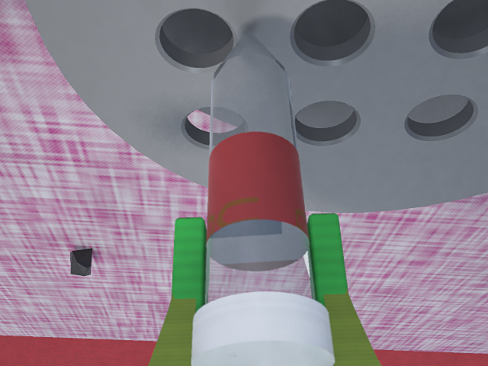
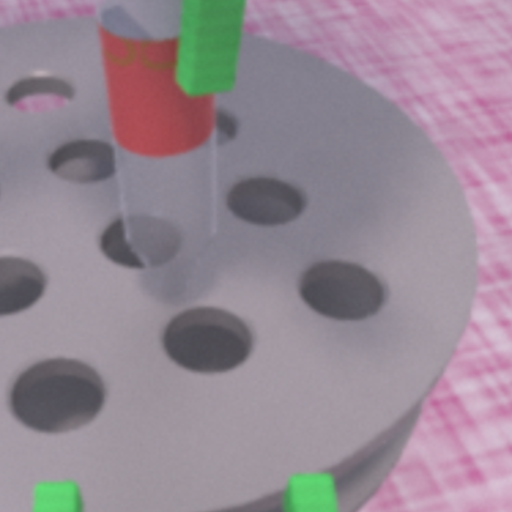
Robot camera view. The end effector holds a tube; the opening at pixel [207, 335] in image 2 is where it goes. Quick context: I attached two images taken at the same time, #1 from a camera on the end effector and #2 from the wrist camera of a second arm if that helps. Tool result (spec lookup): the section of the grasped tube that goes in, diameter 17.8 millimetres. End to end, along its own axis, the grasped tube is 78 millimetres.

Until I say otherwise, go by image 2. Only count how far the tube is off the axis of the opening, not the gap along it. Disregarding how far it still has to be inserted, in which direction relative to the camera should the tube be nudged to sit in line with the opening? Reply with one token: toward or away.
toward

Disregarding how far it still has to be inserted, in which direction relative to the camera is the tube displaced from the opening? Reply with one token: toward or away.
away

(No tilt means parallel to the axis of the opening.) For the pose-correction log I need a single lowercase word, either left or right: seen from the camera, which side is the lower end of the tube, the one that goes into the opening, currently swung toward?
right

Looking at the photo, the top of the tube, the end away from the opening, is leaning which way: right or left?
left

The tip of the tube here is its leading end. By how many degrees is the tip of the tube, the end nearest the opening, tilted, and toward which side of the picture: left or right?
4° to the right

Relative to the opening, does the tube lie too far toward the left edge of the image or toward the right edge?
It lies too far toward the left edge.

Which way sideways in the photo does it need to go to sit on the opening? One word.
right
